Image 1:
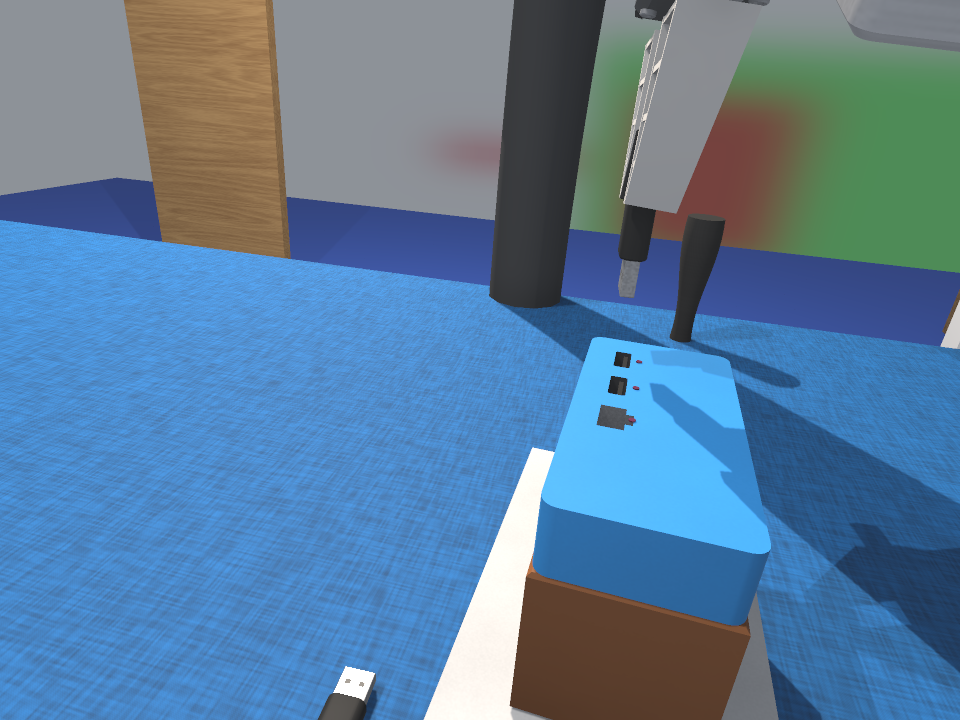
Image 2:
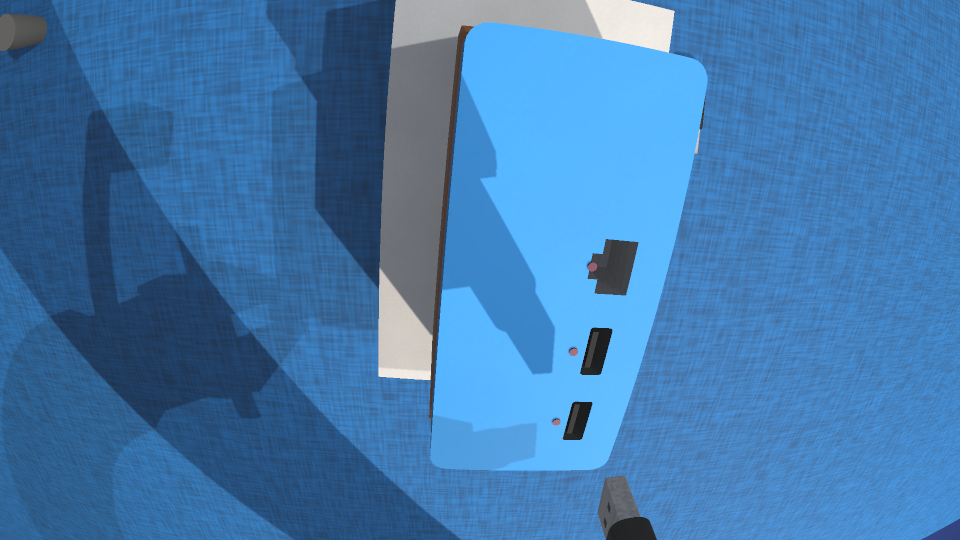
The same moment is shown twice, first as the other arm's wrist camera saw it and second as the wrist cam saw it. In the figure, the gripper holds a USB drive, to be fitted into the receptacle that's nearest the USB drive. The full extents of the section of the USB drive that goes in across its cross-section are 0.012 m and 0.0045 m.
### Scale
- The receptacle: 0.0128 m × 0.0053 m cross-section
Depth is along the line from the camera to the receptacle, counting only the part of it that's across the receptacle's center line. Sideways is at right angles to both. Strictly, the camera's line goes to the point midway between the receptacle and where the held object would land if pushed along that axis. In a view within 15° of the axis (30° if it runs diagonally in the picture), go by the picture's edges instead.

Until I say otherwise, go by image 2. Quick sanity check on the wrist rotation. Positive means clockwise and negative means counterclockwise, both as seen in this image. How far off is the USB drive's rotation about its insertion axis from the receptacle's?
-7°
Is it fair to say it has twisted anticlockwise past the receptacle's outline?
Yes
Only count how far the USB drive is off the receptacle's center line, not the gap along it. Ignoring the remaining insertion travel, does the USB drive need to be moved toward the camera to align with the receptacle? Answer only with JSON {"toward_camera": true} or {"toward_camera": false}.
{"toward_camera": true}
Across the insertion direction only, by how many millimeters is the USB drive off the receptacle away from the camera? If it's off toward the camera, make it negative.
+2.5 mm
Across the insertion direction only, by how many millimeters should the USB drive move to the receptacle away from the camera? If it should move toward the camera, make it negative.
-2.5 mm
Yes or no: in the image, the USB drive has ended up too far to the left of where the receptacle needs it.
No
